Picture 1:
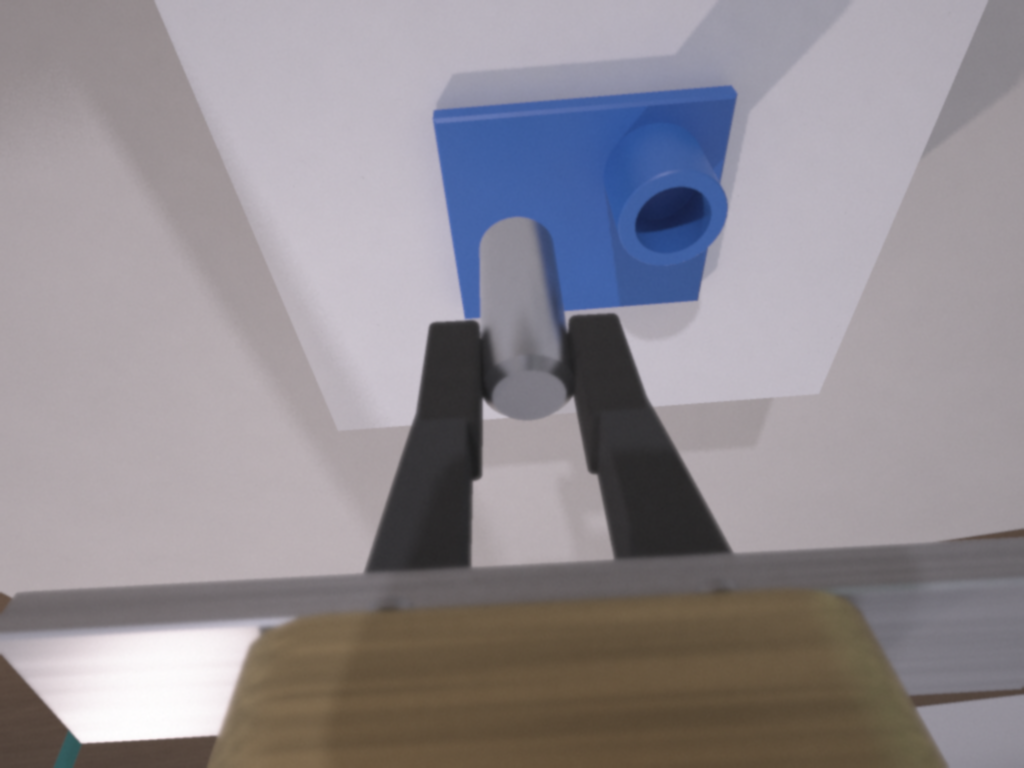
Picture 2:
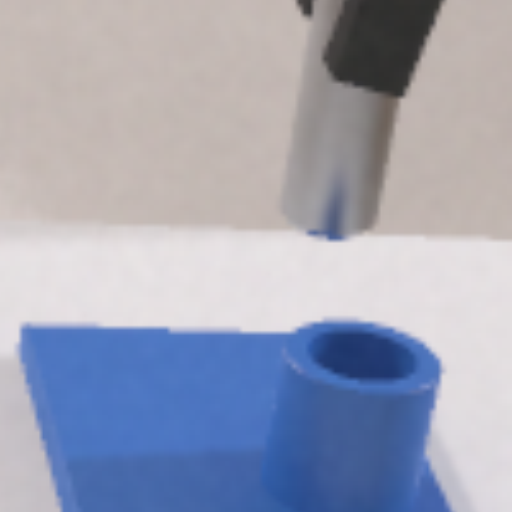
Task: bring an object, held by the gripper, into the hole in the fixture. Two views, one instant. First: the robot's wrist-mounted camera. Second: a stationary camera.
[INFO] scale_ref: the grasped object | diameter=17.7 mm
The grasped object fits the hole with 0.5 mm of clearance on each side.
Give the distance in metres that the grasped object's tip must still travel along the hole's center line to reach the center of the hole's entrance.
0.0062 m
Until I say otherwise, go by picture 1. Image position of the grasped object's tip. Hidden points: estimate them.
(516, 245)
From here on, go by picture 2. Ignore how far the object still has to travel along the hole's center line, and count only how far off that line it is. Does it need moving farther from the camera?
No.
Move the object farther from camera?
No
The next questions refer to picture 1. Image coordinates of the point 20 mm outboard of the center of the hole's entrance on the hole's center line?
(692, 270)
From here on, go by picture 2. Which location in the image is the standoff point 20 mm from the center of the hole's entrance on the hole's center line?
(383, 248)
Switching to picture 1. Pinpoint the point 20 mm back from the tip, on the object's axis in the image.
(520, 297)
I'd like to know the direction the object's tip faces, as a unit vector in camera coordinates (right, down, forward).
[-0.05, -0.72, 0.69]
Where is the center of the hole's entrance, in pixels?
(672, 221)
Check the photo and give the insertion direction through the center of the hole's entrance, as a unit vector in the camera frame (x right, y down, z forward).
[-0.05, -0.72, 0.69]
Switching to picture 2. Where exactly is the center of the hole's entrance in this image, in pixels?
(362, 355)
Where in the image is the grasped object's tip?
(325, 223)
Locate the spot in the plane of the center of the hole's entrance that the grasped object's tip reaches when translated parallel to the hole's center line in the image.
(320, 254)
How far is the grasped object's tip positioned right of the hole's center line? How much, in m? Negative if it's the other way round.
-0.0104
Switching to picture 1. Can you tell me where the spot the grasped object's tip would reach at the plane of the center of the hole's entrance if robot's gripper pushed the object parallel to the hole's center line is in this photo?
(515, 230)
